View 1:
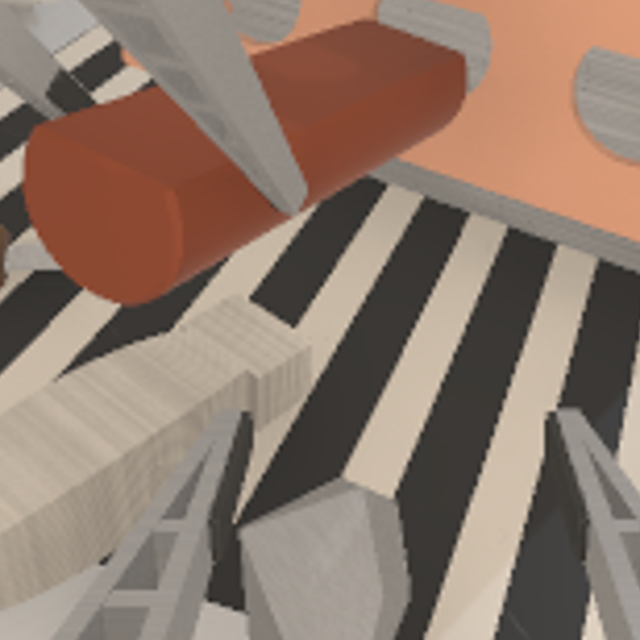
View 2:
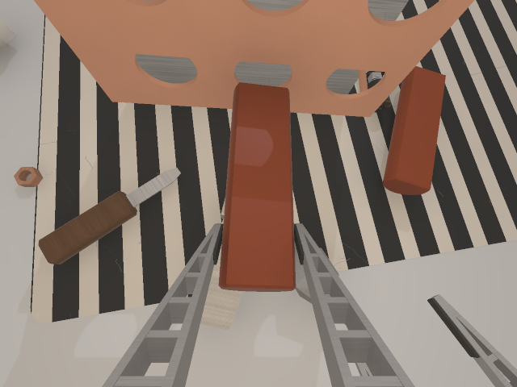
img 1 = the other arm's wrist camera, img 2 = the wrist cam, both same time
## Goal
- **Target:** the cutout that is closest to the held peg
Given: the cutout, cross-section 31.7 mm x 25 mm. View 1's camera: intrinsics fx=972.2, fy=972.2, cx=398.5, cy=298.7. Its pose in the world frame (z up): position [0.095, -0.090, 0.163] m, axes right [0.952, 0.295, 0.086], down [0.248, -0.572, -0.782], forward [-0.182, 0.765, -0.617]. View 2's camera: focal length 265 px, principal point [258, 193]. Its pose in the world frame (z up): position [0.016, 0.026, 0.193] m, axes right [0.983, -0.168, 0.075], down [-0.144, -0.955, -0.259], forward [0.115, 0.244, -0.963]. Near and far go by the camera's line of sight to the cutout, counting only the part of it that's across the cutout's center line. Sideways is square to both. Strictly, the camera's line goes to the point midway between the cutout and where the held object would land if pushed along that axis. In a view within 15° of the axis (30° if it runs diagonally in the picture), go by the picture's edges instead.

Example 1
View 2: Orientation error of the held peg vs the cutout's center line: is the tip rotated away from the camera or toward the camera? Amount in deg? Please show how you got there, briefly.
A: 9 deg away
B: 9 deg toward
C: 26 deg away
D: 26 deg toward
If it were straight, the held peg would be seen about 55° from end-on
It's seen about 46° from end-on
Its tail end leans 55 - 46 = 9° toward the camera, so its tip points away from the camera
Answer: A
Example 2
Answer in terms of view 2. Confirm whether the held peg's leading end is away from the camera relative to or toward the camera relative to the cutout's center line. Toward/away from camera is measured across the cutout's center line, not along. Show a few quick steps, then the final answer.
View 2: tip at [261, 95], cutout at [263, 75]
View 1: tip at [408, 71], cutout at [429, 38]
Let g be the gap along the axis, d the offset away from view 2's camera, and s the offset to the right in view 2
s ≈ -0.7 mm
In view 2 it looks 10.4 mm out along the axis: 0.77 g + 0.63 d = 10.4
In view 1 it looks 3.2 mm across the axis (down is positive): 0.75 d + 0.67 s = 3.2
Solving: g = 9.5 mm, d = 4.9 mm
Answer: away
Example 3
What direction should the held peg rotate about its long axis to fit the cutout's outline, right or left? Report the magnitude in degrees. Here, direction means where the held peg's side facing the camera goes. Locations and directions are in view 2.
left, 3 deg
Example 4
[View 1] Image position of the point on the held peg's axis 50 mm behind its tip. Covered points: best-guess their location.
[288, 125]
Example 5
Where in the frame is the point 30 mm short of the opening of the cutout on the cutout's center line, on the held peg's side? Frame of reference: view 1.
[366, 84]
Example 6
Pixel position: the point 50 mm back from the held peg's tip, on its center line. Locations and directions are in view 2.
[259, 175]
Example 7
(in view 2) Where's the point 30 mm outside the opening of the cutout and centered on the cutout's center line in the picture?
[262, 124]
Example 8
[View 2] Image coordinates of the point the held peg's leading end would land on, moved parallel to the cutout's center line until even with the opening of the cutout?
[261, 81]
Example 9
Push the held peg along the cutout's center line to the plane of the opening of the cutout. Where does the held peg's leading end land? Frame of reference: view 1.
[426, 57]
